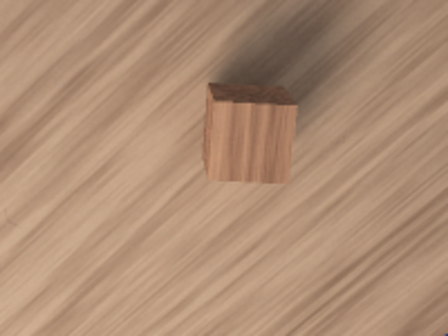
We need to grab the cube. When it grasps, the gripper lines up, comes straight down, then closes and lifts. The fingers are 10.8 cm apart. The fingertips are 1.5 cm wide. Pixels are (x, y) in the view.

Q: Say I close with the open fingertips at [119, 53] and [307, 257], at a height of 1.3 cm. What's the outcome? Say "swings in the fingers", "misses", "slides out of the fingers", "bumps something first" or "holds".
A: slides out of the fingers
